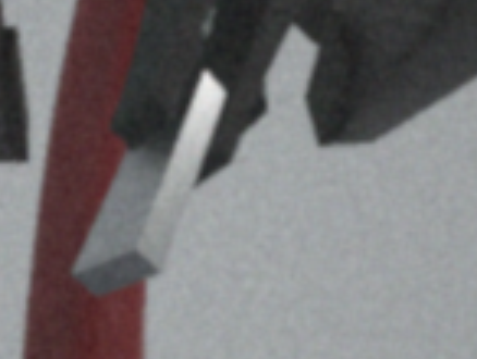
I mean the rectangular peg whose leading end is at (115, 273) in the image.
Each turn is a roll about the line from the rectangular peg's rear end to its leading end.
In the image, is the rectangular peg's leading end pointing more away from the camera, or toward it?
Toward

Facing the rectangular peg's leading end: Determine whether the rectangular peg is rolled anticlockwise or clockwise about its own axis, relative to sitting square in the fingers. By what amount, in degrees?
9° clockwise
